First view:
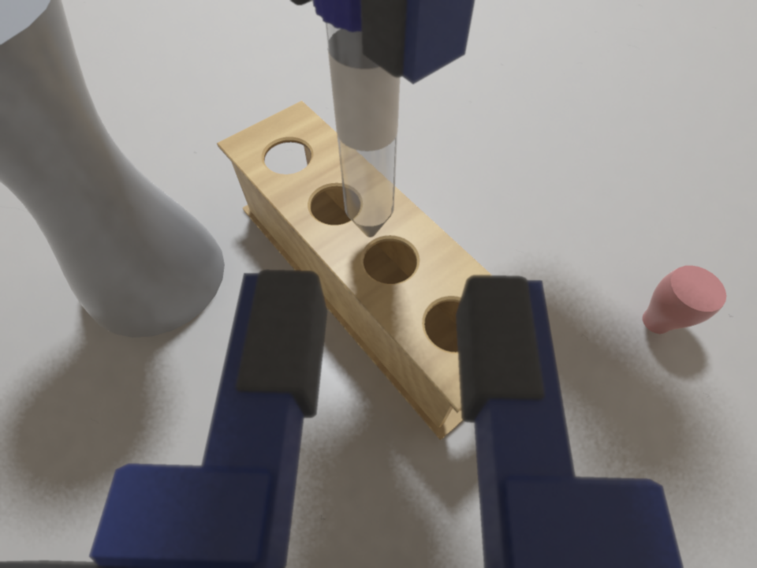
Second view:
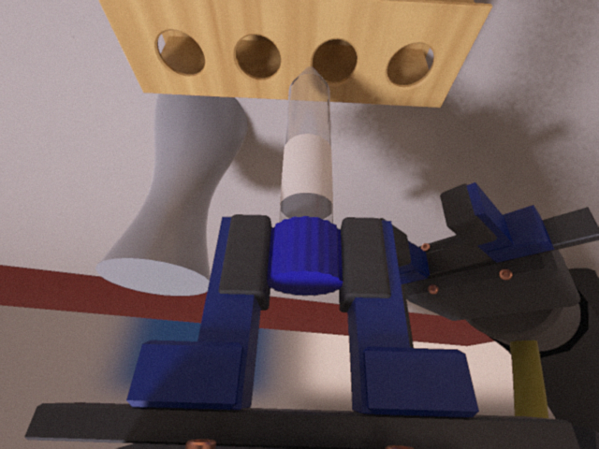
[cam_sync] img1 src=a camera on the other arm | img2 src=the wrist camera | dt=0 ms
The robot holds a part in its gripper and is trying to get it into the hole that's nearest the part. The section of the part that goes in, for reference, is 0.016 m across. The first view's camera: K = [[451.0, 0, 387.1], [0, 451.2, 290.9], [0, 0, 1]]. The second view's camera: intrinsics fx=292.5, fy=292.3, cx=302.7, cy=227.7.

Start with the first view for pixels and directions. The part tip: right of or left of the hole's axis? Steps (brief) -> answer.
Tip at (370,232), hole at (390,259)
Gap along the axis ≈ 5.0 mm
Pushed straight in, it lands at (370,241)
Its miss has a component of 20.1 px left
Scale that way ≈ 2.81 px/mm
Offset = 20.1 / 2.81 = 7.2 mm
Answer: left
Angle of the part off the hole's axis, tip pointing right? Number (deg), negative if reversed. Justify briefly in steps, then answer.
Tip at (370,232)
50 mm back along its center line: (366,114)
If it were straight, that would be at (367,114)
The difference has a component of 1.0 px left
At about 3.96 px/mm, that's 1.0 / 3.96 = 0.3 mm
Its tail end leans asin(0.3 / 50) = 0° that way
Answer: 0
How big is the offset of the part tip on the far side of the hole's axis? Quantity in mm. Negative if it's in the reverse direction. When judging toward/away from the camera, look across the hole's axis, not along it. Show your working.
The first view: tip at (370,232), hole at (390,259)
The second view: tip at (309,70), hole at (334,64)
Let g be the gap along the axis, d the offset away from the first view's camera, and s the offset to the right in the first view
s ≈ -7.1 mm
In the first view it looks 8.9 mm out along the axis: 0.55 g + 0.84 d + 0.03 s = 8.9
In the second view it looks 1.4 mm out along the axis: 0.51 g - 0.66 d - 0.55 s = 1.4
Solving: g = 4.9 mm, d = 7.6 mm
Answer: 7.6
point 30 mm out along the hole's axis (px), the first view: (392,203)
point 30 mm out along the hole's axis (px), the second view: (337,111)
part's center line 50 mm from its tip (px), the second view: (307,162)
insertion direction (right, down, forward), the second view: [0.03, -0.87, 0.50]
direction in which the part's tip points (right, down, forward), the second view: [0.03, -0.87, 0.49]
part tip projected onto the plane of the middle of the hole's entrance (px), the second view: (309,63)
